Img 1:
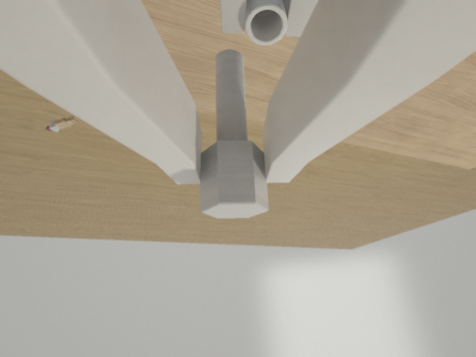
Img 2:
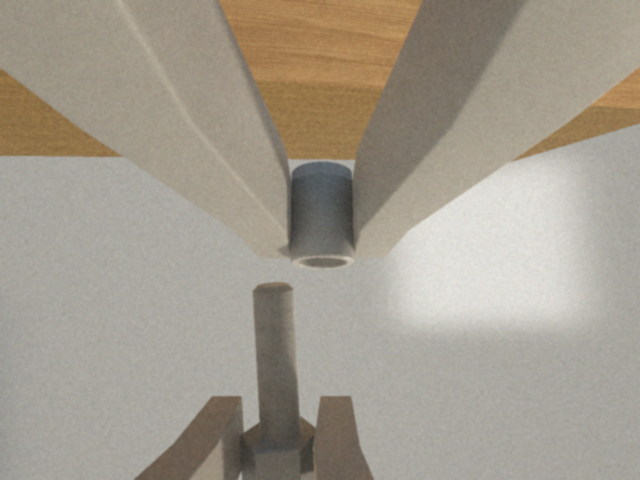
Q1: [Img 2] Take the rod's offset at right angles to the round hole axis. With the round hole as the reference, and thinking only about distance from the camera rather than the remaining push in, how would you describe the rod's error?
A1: Further from the camera than the target

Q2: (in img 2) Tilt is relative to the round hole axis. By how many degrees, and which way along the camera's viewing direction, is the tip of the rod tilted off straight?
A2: 18° toward the camera

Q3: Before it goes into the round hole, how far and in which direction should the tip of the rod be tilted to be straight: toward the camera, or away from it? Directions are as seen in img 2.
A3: 18° away from the camera

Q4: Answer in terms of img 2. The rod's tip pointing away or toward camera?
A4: toward

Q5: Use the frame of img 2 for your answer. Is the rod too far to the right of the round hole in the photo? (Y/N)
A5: N

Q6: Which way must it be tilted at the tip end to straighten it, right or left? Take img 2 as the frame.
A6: right
